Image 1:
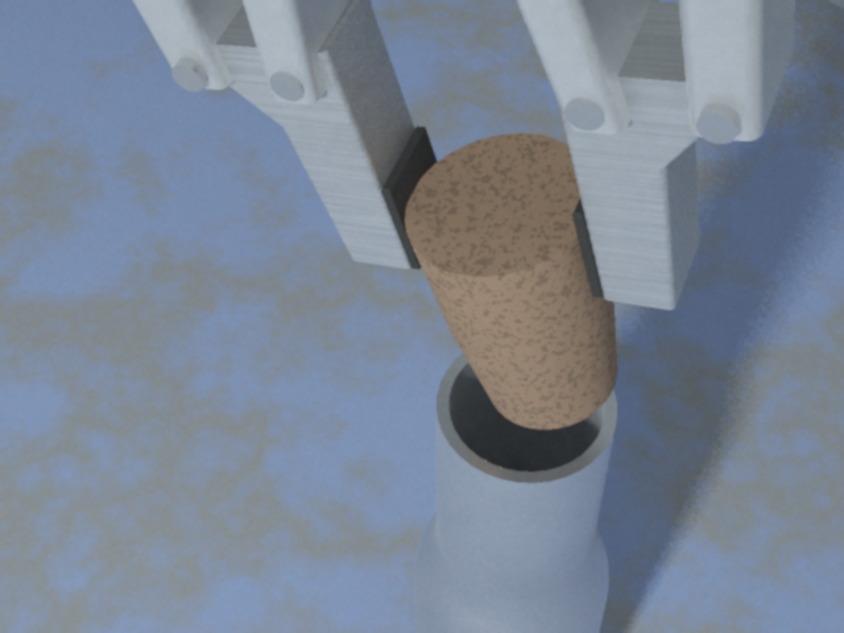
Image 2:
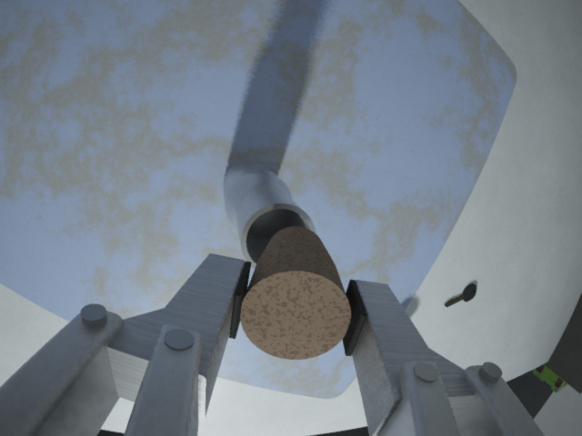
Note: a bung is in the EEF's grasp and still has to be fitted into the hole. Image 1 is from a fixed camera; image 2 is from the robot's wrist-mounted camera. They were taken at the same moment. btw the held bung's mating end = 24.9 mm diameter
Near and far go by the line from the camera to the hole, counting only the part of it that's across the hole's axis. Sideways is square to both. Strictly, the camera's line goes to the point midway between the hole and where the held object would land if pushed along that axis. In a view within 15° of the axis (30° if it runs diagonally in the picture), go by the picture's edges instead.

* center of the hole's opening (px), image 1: (526,404)
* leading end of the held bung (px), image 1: (552,374)
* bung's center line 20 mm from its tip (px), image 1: (527,293)
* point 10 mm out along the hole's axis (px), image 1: (529,369)
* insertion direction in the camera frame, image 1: [0.01, 0.61, 0.79]
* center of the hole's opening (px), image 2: (279,241)
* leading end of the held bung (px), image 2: (295,253)
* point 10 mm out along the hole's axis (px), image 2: (285,250)
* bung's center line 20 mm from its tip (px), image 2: (295,281)
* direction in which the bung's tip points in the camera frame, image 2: [0.01, -0.29, 0.96]
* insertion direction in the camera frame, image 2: [-0.23, -0.27, 0.93]
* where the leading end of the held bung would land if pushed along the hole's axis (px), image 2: (288,243)
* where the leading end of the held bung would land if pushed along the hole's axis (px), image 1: (547,414)
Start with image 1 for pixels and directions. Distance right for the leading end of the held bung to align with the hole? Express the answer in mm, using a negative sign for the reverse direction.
-3.5
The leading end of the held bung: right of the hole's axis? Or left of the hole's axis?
right
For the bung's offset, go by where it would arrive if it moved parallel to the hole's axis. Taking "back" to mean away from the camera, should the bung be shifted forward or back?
back
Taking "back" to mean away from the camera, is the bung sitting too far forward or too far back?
too far forward
